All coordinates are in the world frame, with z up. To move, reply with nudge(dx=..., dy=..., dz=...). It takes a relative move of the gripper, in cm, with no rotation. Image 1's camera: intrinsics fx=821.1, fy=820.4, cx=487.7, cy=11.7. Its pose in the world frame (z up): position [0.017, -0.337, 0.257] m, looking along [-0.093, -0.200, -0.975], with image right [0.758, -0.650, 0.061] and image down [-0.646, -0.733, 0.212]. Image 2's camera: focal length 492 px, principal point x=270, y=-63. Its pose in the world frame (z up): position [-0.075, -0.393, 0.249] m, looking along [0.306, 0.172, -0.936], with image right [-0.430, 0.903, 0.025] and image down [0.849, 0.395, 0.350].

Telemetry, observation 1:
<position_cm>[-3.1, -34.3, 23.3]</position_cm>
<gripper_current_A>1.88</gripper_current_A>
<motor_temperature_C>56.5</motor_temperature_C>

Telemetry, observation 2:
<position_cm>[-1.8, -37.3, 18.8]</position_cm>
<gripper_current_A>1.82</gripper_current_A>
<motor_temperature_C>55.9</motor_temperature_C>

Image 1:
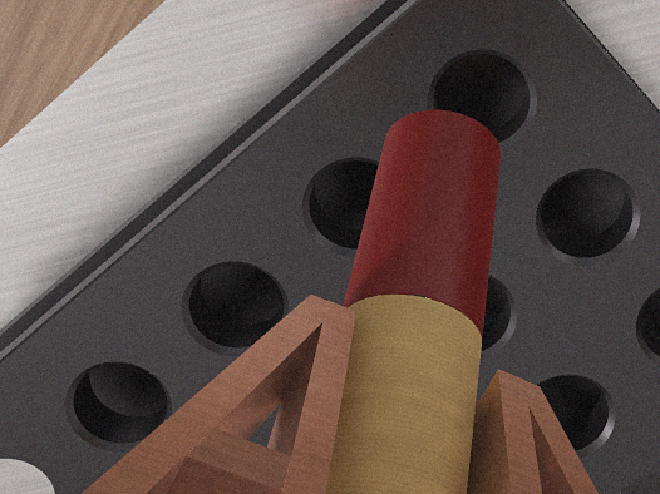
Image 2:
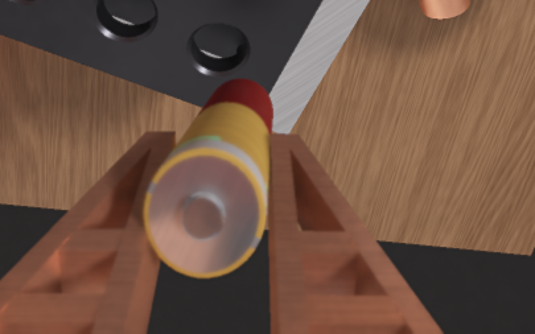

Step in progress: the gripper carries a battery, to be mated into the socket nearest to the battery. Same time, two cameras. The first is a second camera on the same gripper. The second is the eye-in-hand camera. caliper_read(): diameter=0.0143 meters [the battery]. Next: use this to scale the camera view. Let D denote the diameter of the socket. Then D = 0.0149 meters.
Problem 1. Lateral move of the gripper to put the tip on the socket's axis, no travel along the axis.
nudge(dx=0.3, dy=-0.6, dz=0.0)
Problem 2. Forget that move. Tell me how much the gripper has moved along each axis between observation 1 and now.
[1.3, -3.0, -4.5]
